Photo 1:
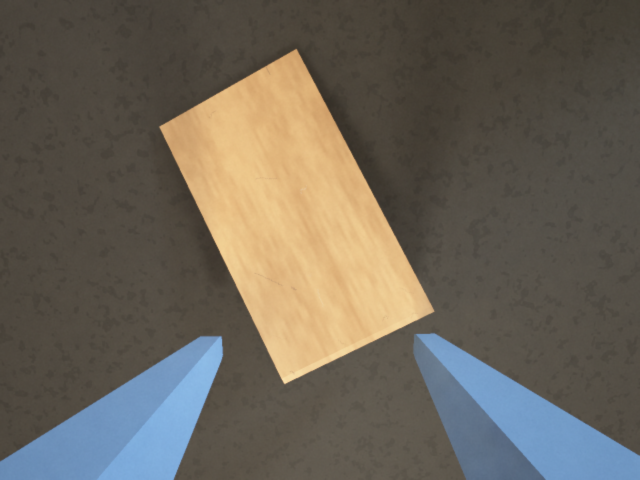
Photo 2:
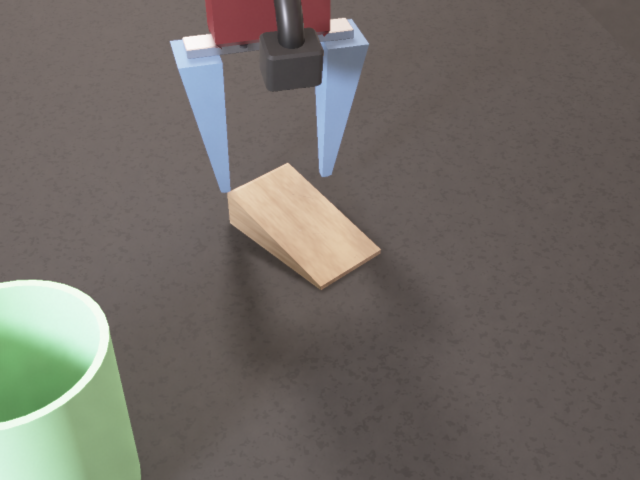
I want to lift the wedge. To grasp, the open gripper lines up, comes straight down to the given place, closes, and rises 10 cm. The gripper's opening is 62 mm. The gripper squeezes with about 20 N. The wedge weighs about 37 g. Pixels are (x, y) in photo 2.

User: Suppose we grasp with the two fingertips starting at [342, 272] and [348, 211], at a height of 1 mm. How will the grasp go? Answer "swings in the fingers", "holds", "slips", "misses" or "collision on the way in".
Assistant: collision on the way in
